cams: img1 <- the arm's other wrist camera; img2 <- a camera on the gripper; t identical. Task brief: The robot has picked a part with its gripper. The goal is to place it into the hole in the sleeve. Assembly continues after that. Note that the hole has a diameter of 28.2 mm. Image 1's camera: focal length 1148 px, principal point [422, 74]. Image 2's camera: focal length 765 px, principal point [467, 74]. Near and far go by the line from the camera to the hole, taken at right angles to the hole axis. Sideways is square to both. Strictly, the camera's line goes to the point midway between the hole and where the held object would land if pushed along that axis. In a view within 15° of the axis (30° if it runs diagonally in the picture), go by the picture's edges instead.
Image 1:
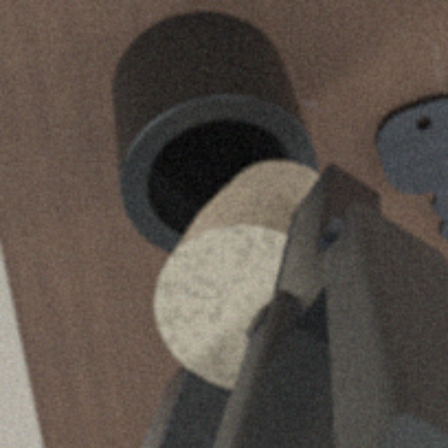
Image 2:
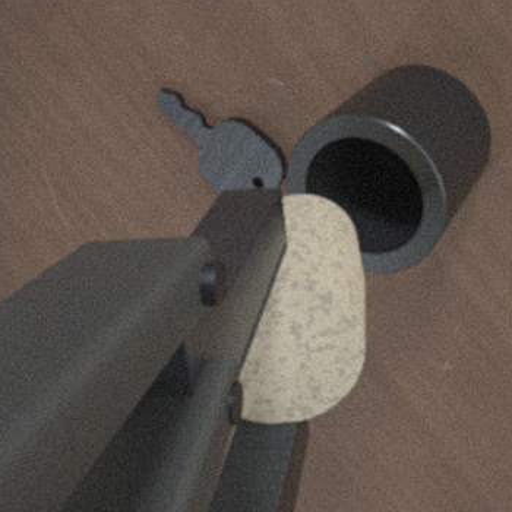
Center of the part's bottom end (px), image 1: [281, 216]
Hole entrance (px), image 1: [221, 182]
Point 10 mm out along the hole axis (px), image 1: [227, 211]
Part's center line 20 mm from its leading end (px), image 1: [263, 265]
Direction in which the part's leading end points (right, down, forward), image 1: [0.04, -0.29, 0.95]
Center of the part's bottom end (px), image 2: [303, 243]
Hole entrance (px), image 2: [363, 196]
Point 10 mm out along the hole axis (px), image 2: [343, 218]
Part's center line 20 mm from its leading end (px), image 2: [289, 297]
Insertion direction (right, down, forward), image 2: [0.29, -0.30, 0.91]
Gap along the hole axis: 13.2 mm
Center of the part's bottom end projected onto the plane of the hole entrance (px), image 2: [331, 213]
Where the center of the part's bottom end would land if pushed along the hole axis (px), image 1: [270, 178]
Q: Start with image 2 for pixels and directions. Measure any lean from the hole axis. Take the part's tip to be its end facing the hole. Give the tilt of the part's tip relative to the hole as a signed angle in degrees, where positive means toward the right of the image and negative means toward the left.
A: -14.8°
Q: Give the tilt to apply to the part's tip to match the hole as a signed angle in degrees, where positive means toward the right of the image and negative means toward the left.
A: +14.8°
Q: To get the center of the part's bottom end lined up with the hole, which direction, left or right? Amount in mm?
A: 2.5 mm right
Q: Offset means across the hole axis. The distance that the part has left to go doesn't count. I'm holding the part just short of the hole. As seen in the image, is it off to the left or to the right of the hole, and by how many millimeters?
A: To the left, 2.5 mm
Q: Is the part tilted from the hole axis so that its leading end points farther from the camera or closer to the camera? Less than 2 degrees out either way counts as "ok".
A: Farther
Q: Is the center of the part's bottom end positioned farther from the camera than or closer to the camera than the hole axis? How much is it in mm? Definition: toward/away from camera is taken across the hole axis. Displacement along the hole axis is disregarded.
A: 9.2 mm farther
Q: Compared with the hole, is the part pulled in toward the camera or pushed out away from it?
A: Pushed out
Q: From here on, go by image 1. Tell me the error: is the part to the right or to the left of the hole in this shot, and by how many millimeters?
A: To the right, 9.3 millimeters
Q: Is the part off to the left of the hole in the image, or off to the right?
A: It's off to the right.
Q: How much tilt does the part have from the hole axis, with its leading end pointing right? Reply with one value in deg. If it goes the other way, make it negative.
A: 15.5
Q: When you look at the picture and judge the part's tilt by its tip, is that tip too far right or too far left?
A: The tip is too far right.
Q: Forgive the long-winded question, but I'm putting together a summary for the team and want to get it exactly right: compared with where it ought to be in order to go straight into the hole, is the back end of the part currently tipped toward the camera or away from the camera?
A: Toward
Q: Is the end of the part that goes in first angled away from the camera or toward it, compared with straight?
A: away
